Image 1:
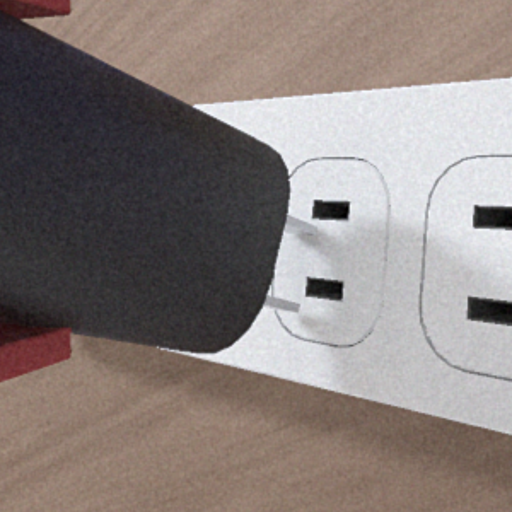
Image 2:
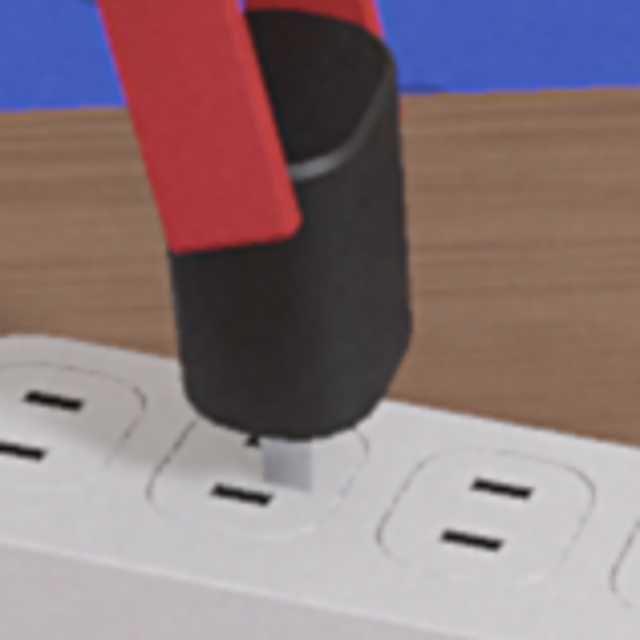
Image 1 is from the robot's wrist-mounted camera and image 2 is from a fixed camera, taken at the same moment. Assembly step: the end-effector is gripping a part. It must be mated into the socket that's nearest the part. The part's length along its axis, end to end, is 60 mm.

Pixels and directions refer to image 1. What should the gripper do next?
Tilt the part's tail end 12 degrees toward the bottom of the picture, pivoting on its leading end. Move the part 3.3 mm toward the top of the picture and 5.3 mm toward the viewer. Then slide it straight in.
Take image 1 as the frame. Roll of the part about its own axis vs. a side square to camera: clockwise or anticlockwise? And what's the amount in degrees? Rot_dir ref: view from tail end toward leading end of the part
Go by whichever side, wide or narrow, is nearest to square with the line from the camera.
8 degrees anticlockwise
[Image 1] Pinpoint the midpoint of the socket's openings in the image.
[327, 249]
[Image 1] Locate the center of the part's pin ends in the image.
[295, 268]
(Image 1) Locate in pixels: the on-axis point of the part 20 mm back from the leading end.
[202, 237]
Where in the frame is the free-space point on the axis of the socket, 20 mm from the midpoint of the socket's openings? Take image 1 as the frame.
[232, 244]
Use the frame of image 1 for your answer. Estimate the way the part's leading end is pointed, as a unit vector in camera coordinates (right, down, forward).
[0.57, 0.32, 0.76]
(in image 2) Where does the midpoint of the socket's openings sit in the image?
[258, 469]
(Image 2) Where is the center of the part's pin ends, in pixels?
[306, 453]
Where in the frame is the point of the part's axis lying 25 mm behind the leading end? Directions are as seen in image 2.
[293, 308]
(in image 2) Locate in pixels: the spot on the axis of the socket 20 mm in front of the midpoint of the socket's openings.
[257, 336]
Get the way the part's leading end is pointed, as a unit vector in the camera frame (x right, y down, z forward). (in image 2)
[-0.01, 0.68, 0.74]
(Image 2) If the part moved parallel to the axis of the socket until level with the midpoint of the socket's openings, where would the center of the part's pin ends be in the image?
[306, 463]
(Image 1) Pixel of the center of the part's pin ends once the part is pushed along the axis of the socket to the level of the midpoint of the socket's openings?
[302, 268]
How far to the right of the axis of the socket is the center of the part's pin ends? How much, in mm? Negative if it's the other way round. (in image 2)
6.0
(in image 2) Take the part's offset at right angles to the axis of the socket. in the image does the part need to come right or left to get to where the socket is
left
